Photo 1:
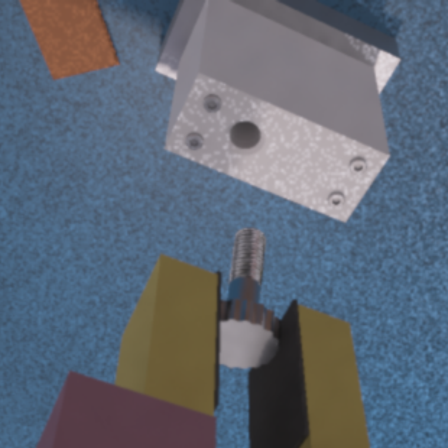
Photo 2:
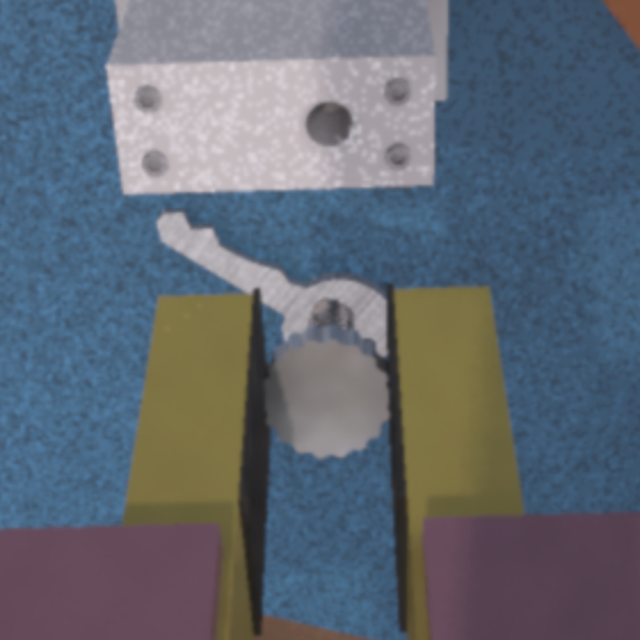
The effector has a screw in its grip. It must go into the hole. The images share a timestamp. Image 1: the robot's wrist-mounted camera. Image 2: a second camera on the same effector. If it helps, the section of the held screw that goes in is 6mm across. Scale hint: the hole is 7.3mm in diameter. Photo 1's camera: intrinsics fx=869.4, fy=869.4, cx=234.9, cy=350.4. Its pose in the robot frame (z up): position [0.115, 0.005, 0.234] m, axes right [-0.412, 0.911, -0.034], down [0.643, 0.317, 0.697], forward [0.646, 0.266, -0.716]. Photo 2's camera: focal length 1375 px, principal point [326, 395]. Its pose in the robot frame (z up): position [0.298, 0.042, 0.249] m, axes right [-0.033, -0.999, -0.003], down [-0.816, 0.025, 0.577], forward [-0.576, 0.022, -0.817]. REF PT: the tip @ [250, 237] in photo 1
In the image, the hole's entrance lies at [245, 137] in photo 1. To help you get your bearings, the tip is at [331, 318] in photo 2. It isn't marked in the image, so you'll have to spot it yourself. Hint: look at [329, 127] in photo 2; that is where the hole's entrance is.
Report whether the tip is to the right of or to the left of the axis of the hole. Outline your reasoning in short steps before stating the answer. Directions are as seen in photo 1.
Tip at [250, 237], hole at [245, 137]
Gap along the axis ≈ 45.0 mm
Pushed straight in, it lands at [254, 117]
Its miss has a component of 9.0 px to the right
Scale that way ≈ 4.39 px/mm
Offset = 9.0 / 4.39 = 2.1 mm
Final answer: right

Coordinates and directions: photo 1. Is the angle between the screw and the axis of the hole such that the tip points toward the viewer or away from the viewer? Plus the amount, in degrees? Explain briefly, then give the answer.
Tip at [250, 237]
20 mm back along its center line: [240, 321]
If it were straight, that would be at [248, 307]
The difference has a component of 15.8 px away from the viewer
At about 4.29 px/mm, that's 15.8 / 4.29 = 3.7 mm
Its back end leans asin(3.7 / 20) = 11° that way, so its tip points toward the viewer
Final answer: toward, 11 deg

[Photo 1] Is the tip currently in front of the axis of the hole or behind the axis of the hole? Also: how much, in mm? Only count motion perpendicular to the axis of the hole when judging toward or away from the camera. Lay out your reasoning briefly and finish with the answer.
Photo 1: tip at [250, 237], hole at [245, 137]
Photo 2: tip at [331, 318], hole at [329, 127]
Let g be the gap along the axis, d the offset away from photo 1's camera, and s the offset to the right in photo 1
s ≈ 2.0 mm
In photo 1 it looks 18.2 mm out along the axis: 0.51 g + 0.86 d - 0.01 s = 18.2
In photo 2 it looks 23.7 mm out along the axis: 0.41 g - 0.83 d + 0.38 s = 23.7
Solving: g = 44.9 mm, d = -5.5 mm
Final answer: in front, 5.5 mm

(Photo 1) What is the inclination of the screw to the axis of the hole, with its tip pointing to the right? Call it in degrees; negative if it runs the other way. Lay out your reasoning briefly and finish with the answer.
Tip at [250, 237]
20 mm back along its center line: [240, 321]
If it were straight, that would be at [248, 307]
The difference has a component of 6.7 px to the left
At about 5.75 px/mm, that's 6.7 / 5.75 = 1.2 mm
Its back end leans asin(1.2 / 20) = 3° that way, so its tip points to the right
Final answer: 3
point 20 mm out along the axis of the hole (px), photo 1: [242, 186]
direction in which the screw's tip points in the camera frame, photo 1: [0.10, -0.81, 0.57]
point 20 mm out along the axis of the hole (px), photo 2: [329, 187]
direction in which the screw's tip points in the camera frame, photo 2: [0.03, -0.41, 0.91]
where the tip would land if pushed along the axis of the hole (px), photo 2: [331, 161]

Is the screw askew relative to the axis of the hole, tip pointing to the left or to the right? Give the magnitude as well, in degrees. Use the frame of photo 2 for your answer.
right, 1 deg
